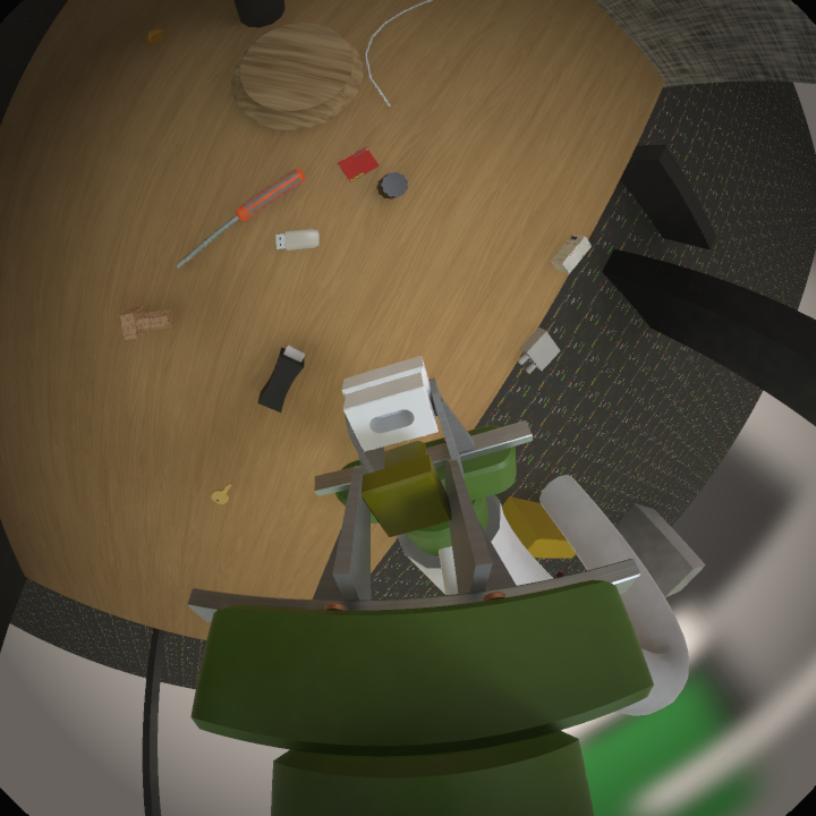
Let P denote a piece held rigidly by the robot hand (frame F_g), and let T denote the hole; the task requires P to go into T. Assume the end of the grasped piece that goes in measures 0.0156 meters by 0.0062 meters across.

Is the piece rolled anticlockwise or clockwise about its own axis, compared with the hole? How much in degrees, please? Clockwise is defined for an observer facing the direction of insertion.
4 degrees anticlockwise
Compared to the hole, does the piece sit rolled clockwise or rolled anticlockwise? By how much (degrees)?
4 degrees anticlockwise
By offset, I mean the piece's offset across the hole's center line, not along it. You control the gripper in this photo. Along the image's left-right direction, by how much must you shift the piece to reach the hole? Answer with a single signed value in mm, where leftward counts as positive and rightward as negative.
+4.3 mm
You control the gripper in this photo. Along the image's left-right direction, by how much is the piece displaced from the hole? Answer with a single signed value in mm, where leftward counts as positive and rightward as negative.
-4.3 mm
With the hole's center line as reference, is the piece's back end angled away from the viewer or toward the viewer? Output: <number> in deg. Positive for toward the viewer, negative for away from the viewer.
3
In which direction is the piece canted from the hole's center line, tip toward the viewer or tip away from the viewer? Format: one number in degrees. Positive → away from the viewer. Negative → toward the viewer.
3
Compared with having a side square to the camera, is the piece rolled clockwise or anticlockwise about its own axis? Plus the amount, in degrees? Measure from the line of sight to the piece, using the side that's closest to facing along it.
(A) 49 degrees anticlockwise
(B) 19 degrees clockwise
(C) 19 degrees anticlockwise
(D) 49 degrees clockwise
C
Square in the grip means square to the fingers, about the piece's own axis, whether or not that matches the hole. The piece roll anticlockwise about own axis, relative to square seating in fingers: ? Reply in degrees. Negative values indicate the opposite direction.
18
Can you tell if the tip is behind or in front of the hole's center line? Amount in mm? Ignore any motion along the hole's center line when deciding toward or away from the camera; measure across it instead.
4.8 mm behind
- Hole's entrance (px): [391, 421]
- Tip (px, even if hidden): [404, 450]
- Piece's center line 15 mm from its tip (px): [406, 478]
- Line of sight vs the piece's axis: 37 degrees
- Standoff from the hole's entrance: 11.3 mm
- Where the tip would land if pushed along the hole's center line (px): [403, 431]
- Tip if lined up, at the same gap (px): [392, 440]
